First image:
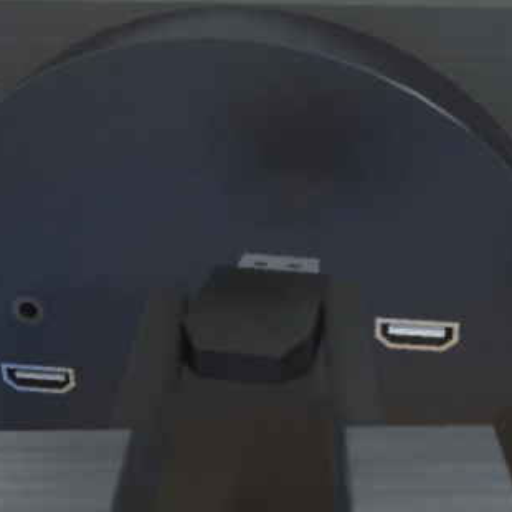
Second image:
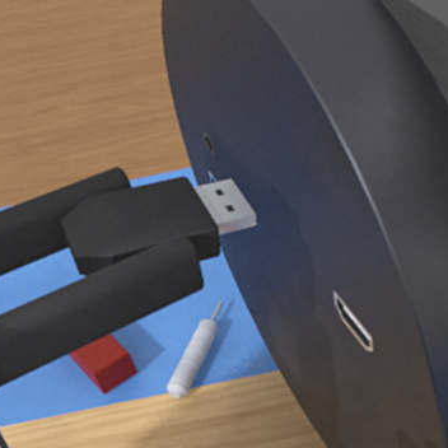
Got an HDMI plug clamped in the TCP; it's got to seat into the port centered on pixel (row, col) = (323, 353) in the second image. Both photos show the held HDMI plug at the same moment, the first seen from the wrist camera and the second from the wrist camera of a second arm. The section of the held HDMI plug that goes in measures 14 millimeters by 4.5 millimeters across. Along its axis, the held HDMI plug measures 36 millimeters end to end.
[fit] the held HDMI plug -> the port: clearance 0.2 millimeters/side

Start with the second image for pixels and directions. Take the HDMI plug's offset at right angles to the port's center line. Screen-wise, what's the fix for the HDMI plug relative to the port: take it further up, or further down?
Take it further down on the screen.

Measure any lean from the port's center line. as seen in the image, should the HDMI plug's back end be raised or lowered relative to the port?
it should be lowered.

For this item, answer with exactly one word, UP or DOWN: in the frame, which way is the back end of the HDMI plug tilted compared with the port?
UP

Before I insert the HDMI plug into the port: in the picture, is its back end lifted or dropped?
Lifted

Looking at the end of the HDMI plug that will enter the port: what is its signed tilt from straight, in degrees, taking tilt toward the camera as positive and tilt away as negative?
-3°

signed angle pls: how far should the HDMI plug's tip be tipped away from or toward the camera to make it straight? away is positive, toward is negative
-3°

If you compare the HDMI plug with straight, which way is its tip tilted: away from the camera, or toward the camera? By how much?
Away from the camera, 3 degrees

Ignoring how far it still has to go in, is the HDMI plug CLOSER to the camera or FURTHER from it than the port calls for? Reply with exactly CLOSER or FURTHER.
FURTHER

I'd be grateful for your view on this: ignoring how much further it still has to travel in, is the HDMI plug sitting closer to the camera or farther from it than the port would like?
farther

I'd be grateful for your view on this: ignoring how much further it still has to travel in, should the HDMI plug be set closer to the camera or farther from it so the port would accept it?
closer
